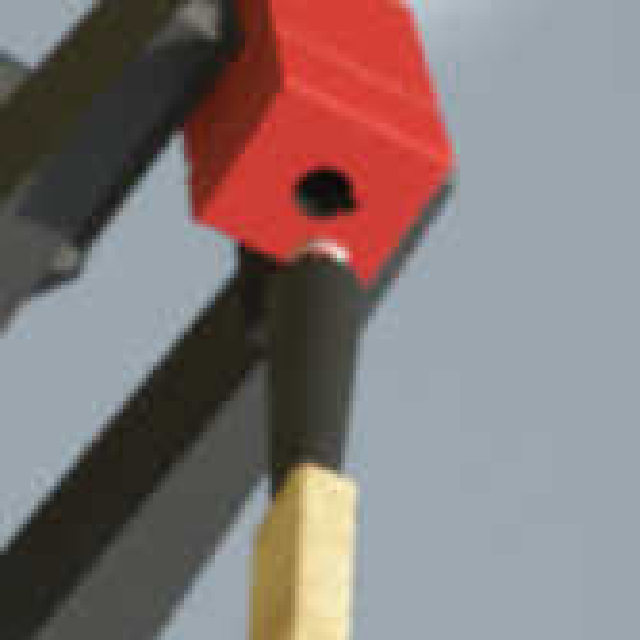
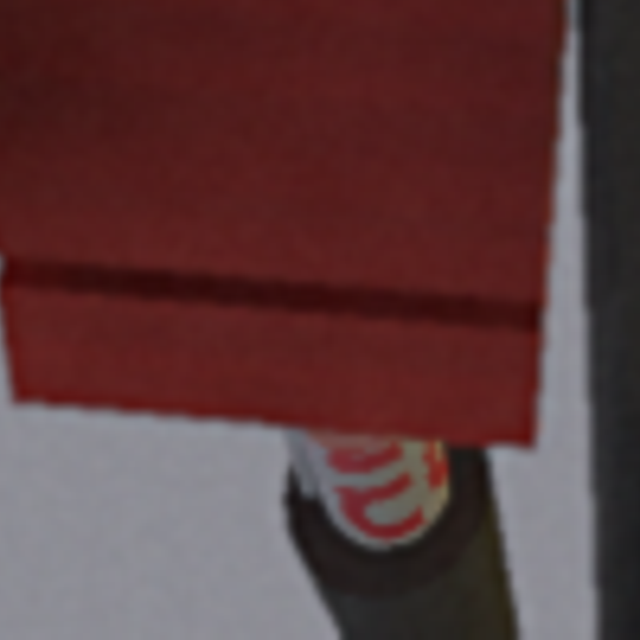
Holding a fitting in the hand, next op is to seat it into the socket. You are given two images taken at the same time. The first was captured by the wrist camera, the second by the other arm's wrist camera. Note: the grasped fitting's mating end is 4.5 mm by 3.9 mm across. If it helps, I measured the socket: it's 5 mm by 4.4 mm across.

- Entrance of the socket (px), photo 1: [322, 193]
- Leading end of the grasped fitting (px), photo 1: [317, 260]
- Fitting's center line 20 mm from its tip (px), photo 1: [307, 431]
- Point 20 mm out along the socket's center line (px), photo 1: [357, 369]
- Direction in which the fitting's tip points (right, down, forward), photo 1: [0.02, -0.64, 0.77]
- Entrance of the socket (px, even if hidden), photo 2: [303, 220]
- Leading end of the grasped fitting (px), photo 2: [357, 396]
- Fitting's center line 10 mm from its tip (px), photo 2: [413, 564]
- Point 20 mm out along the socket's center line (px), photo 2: [320, 570]
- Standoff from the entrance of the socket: 8.7 mm
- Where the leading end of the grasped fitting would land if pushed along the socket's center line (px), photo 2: [352, 233]
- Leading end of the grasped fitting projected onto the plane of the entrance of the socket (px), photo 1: [304, 188]

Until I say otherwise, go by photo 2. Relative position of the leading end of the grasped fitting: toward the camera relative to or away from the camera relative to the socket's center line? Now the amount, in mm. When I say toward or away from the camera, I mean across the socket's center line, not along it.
0.5 mm toward

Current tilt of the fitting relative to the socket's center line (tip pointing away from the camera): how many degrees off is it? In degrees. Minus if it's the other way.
1

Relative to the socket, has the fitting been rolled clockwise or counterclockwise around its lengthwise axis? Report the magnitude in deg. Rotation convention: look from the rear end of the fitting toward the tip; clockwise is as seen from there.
4° counterclockwise

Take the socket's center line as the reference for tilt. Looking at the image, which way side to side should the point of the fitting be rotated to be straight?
Right

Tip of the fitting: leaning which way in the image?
Left
